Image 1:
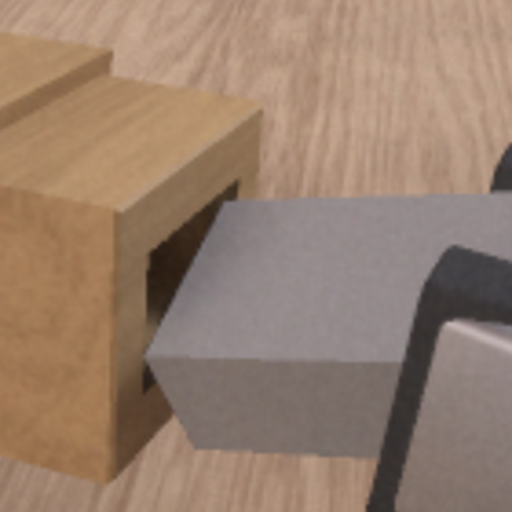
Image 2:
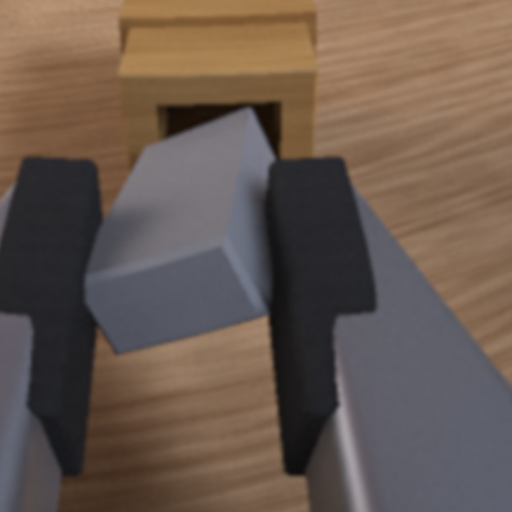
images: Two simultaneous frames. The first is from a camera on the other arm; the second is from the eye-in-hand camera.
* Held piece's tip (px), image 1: x=202, y=322
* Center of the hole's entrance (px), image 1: x=193, y=281
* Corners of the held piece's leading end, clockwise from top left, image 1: x=217, y=213, x=254, y=293, x=186, y=435, x=143, y=355
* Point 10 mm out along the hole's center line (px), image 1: x=305, y=305
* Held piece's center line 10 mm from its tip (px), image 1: x=309, y=324
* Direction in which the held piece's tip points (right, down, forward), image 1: [-0.90, 0.01, 0.44]
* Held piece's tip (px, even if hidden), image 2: x=212, y=155
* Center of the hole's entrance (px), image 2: x=219, y=135
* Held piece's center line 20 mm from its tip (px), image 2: x=195, y=212
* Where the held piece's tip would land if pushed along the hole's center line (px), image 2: x=212, y=150
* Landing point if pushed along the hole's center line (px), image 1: x=185, y=319
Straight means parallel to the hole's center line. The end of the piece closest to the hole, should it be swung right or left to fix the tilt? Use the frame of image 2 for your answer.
It should be swung left.
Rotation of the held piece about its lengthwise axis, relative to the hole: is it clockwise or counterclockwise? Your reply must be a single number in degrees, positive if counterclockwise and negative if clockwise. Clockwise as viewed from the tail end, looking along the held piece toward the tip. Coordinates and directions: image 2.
24
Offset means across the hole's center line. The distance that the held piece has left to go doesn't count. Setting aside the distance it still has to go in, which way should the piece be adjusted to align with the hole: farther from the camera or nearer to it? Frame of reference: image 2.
Nearer
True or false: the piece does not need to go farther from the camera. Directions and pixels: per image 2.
True
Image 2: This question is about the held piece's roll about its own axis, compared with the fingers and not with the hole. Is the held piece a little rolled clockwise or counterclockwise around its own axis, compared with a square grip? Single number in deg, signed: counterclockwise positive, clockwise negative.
25
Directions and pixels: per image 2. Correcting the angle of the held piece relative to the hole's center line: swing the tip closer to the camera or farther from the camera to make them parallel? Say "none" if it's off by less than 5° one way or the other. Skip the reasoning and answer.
Closer
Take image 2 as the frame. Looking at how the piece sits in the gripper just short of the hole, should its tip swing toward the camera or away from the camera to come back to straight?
Its tip should swing 14° toward the camera.
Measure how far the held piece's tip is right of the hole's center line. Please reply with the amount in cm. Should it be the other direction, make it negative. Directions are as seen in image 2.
-0.12
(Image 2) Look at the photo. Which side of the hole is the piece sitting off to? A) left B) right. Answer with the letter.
A
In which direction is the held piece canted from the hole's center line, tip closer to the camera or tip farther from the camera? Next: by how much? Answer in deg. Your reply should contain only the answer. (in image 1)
11° farther
